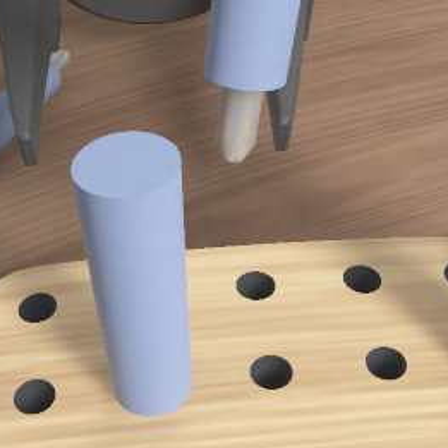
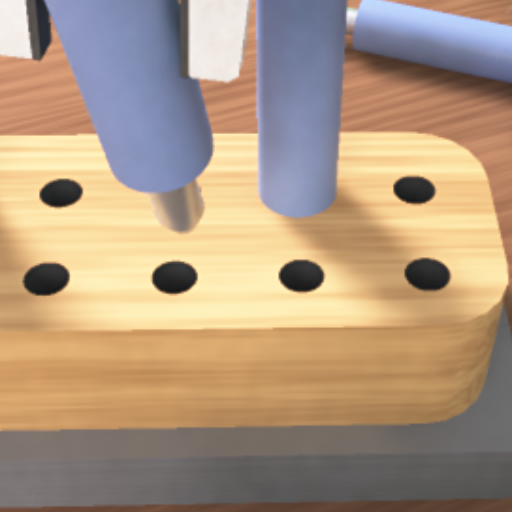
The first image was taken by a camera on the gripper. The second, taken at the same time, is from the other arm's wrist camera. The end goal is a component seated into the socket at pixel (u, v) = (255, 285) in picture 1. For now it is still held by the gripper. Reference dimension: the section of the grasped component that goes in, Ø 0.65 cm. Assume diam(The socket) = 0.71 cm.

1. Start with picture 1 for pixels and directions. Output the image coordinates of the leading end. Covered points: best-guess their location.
[233, 157]
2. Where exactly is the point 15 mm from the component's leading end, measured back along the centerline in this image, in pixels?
[244, 75]
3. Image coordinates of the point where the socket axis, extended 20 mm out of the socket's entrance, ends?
[260, 201]
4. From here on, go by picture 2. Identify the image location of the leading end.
[184, 223]
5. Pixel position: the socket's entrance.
[174, 277]
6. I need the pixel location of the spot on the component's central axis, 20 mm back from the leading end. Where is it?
[152, 123]
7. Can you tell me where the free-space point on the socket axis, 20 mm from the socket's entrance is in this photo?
[165, 178]
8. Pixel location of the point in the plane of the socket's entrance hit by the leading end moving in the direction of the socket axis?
[192, 328]
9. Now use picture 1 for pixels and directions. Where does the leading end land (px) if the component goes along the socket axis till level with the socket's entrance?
[231, 246]
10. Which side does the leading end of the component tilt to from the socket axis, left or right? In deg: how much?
6° left
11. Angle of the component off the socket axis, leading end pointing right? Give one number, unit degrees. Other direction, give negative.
-6
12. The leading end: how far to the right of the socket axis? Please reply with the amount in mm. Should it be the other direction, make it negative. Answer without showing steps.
-5
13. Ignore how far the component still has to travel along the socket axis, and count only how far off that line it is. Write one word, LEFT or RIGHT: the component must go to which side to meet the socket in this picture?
RIGHT
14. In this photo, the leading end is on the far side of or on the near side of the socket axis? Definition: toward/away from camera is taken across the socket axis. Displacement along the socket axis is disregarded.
far side
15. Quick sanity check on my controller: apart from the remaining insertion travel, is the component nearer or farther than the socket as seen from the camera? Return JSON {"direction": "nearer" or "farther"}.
{"direction": "farther"}
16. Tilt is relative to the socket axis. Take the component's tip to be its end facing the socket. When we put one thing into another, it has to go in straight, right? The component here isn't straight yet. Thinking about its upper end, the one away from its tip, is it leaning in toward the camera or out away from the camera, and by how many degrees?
Out away from the camera, 11 degrees.
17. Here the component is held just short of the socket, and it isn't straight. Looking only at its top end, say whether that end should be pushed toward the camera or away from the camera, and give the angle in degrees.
Toward the camera, 11°
